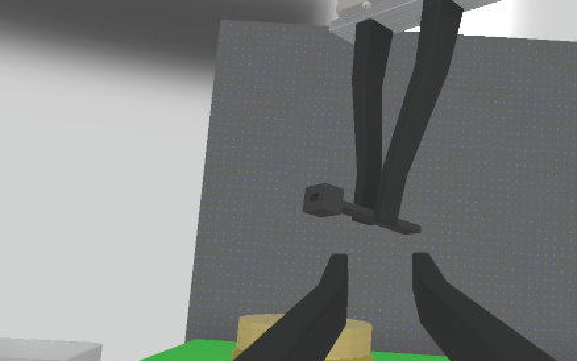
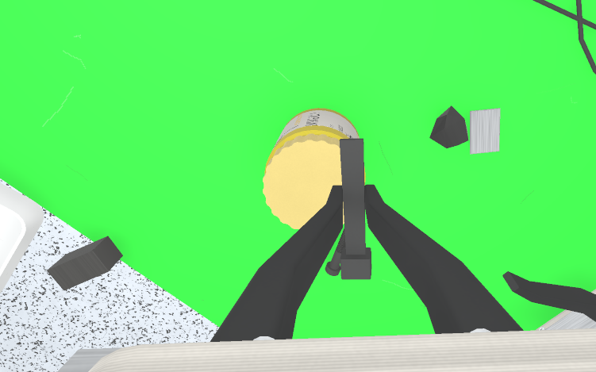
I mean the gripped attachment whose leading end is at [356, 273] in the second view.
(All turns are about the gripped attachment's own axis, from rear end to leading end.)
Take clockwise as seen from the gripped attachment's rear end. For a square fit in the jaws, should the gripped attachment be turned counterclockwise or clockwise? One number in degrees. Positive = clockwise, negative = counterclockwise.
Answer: -6.3
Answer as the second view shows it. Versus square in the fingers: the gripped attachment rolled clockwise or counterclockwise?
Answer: Clockwise
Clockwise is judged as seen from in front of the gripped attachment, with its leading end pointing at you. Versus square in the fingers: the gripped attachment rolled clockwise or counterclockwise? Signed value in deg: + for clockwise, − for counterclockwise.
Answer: -6.3
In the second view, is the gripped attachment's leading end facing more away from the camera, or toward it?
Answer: Away
